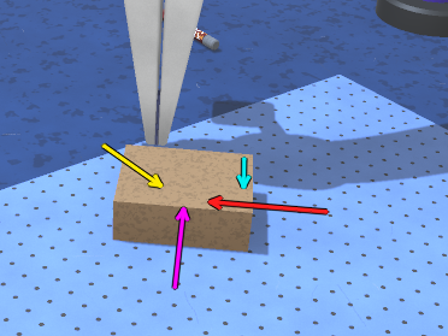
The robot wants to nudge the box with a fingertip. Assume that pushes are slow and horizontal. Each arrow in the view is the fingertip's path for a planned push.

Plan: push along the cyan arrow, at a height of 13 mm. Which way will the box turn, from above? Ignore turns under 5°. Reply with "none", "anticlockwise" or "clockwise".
clockwise
